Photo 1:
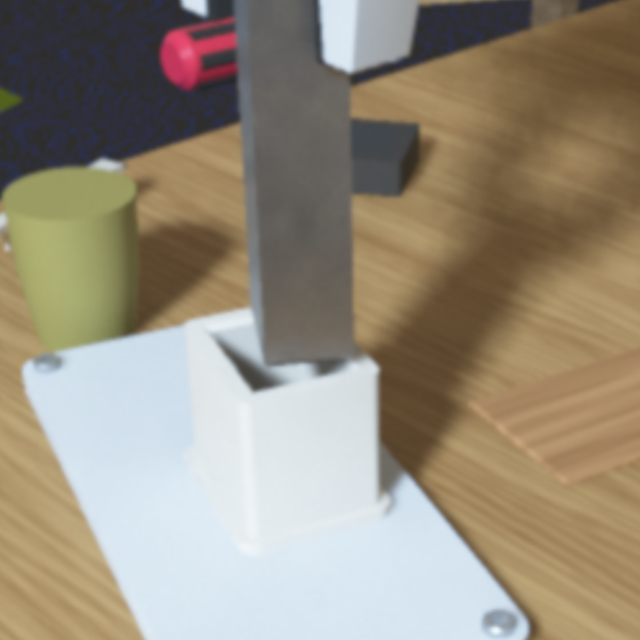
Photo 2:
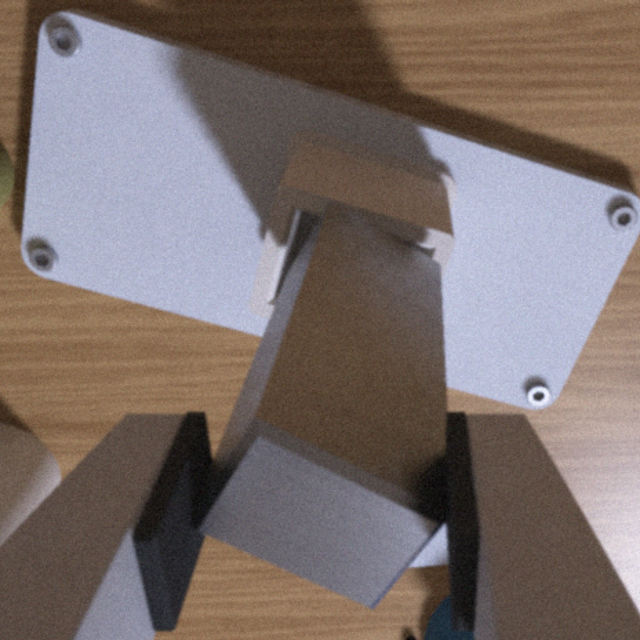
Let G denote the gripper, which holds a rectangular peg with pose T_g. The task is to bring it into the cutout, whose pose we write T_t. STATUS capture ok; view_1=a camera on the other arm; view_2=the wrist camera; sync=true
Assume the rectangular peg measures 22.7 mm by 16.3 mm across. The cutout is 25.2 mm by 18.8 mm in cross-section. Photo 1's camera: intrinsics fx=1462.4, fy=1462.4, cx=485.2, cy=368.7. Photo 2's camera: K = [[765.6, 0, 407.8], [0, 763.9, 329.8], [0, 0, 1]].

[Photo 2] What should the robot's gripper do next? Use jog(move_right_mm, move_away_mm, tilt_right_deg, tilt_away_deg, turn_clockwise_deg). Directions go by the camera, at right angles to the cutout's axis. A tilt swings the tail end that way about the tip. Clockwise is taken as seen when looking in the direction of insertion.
jog(-2.4, 3.4, 1, 1, -14)
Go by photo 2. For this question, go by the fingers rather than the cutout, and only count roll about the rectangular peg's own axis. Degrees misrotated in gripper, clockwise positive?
+31°
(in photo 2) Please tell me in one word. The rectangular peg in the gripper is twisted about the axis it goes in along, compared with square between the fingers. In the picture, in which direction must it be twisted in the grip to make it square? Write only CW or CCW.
CCW
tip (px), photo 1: (301, 337)
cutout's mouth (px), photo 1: (279, 346)
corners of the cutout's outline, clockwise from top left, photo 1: (209, 327), (301, 307), (352, 366), (255, 389)
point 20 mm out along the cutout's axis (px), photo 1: (274, 251)
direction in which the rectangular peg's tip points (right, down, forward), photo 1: [-0.03, 0.87, 0.49]
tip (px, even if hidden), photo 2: (364, 266)
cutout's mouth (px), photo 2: (349, 275)
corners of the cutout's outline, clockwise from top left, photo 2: (296, 210), (429, 250), (399, 335), (272, 300)
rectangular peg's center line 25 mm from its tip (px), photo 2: (353, 328)
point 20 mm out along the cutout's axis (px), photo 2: (341, 326)
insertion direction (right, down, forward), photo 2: [0.00, -0.48, 0.88]
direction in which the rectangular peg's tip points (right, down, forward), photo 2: [0.02, -0.46, 0.89]
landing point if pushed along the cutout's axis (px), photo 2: (364, 261)
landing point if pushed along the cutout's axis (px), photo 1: (301, 347)
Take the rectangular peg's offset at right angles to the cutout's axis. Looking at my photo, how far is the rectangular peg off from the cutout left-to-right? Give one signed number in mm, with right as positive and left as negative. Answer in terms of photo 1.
+4.1 mm
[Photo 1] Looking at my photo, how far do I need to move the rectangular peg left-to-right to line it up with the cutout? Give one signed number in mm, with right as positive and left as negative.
-4.1 mm
